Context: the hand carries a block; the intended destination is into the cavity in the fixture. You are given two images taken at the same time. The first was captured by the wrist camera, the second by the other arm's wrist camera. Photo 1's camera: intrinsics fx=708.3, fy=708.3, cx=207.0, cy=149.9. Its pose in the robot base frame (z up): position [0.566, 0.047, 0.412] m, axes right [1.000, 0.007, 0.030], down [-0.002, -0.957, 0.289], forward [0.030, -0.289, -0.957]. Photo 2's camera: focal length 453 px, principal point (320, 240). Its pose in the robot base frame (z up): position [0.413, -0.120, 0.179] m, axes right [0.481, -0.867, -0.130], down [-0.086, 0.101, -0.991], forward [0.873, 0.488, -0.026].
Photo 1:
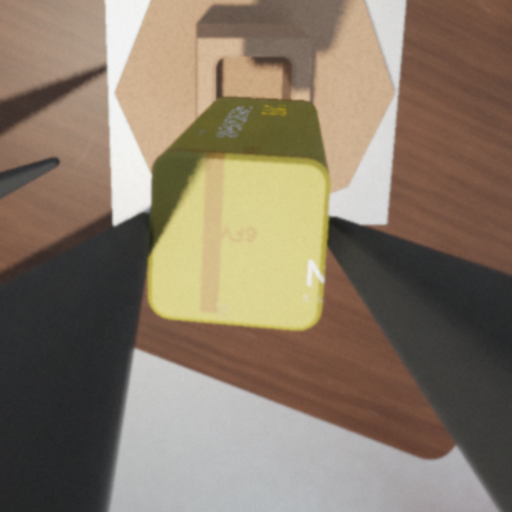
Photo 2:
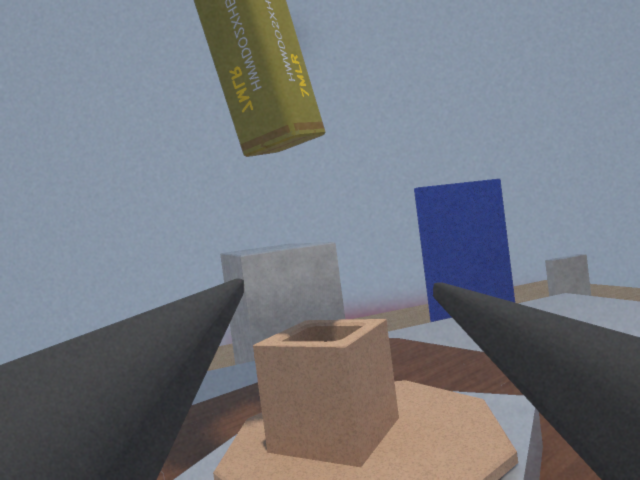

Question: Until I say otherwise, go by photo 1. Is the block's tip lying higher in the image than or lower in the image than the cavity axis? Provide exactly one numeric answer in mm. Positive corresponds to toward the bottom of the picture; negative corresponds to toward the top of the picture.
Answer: -3
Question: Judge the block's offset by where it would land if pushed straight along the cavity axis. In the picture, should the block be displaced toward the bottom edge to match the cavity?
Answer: Yes
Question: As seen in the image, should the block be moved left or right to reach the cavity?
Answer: Right
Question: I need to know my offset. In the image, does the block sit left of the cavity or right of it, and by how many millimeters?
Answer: Left of it, 6 mm
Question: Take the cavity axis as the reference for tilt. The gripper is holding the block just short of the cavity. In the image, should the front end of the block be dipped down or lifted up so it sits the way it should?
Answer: up
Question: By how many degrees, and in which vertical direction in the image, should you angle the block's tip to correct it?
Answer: 6.1° up
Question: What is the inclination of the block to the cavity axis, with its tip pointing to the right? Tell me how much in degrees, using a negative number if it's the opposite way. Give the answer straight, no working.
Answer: +8.9
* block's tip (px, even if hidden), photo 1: (262, 149)
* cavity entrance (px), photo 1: (253, 95)
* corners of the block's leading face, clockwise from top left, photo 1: (215, 98), (315, 103), (308, 200), (211, 194)
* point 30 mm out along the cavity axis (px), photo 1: (261, 112)
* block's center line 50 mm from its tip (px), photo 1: (250, 191)
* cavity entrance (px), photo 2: (322, 331)
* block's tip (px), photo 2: (286, 145)
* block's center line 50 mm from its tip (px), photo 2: (251, 34)
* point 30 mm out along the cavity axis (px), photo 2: (314, 267)
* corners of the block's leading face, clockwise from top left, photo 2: (243, 157), (295, 137), (326, 134), (278, 152)
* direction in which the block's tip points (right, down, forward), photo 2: [0.29, 0.95, 0.11]
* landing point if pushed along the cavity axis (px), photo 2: (311, 334)
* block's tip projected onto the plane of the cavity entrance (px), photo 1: (240, 88)
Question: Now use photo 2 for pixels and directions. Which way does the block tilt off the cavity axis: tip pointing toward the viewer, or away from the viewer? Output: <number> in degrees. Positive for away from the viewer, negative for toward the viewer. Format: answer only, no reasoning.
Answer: +4.6
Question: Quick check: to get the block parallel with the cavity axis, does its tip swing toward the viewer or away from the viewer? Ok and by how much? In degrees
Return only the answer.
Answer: toward, 4.6°
